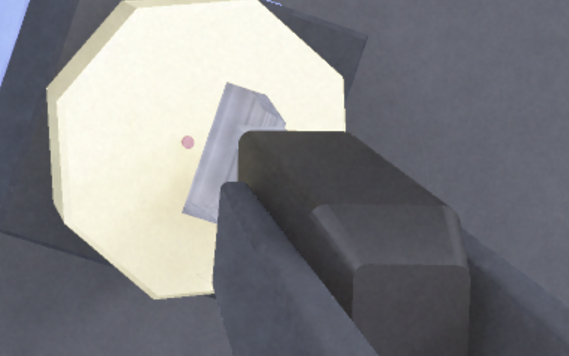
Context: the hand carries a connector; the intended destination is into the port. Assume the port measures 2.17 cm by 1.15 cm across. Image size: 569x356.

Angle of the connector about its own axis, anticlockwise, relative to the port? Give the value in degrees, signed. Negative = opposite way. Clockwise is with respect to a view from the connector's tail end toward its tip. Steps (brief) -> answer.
Across its tip, its midline runs from (235, 195) to (310, 196)
Matched to the port, that would run from (237, 184) to (308, 208)
So it's rolled about 19° anticlockwise
So: 19

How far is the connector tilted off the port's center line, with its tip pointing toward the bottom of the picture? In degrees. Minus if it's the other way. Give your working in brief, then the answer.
Tip at (272, 196)
30 mm back along its center line: (366, 304)
If it were straight, that would be at (393, 294)
The difference has a component of 9.2 px toward the bottom of the picture
At about 8.7 px/mm, that's 9.2 / 8.7 = 1.1 mm
Its tail end leans asin(1.1 / 30) = 2° that way, so its tip points toward the top of the picture
So: -2

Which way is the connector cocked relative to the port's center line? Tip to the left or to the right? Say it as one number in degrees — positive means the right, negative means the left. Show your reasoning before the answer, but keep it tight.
Tip at (272, 196)
30 mm back along its center line: (366, 304)
If it were straight, that would be at (393, 294)
The difference has a component of 26.1 px to the left
At about 8.46 px/mm, that's 26.1 / 8.46 = 3.1 mm
Its tail end leans asin(3.1 / 30) = 6° that way, so its tip points to the right
So: 6

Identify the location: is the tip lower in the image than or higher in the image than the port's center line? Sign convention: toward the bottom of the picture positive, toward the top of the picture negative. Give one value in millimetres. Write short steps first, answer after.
Tip at (272, 196), port at (237, 158)
Gap along the axis ≈ 6.6 mm
Pushed straight in, it lands at (253, 180)
Its miss has a component of 23.0 px toward the bottom of the picture
Scale that way ≈ 6.32 px/mm
Offset = 23.0 / 6.32 = 3.6 mm
So: 3.6
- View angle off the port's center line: 29°
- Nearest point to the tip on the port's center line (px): (256, 172)
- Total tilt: 6°
